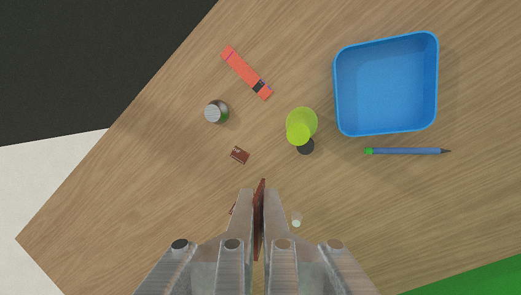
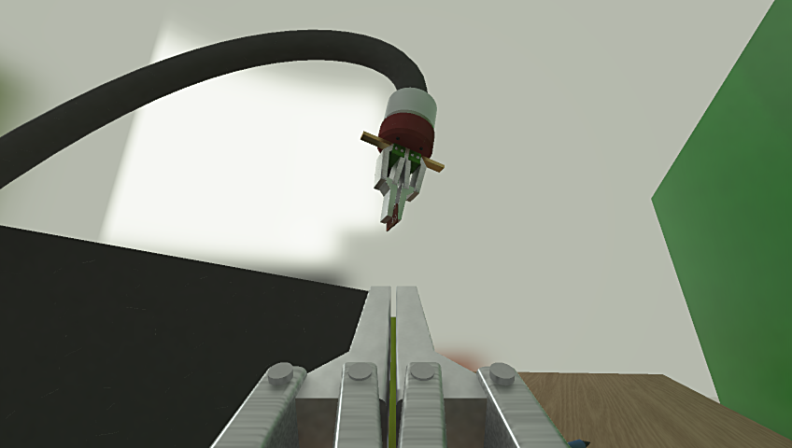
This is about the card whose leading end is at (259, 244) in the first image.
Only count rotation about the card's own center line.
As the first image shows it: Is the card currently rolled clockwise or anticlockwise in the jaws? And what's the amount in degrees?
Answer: Clockwise, 9.5 degrees
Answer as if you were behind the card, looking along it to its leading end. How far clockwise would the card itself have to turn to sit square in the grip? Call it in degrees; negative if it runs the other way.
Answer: -9.5
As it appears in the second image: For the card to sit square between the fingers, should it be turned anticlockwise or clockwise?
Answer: Clockwise
